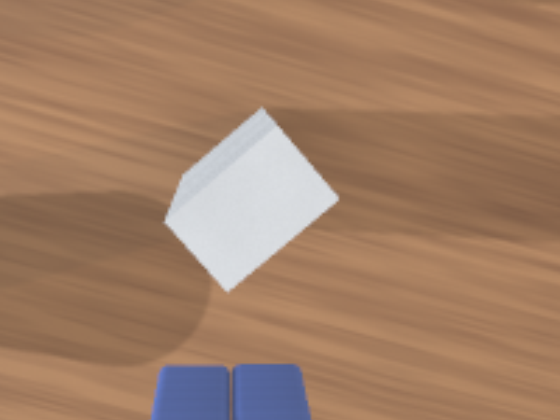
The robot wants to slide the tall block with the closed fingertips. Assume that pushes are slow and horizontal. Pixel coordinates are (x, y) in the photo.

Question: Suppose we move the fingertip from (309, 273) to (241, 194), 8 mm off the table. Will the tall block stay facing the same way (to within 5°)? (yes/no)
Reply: no
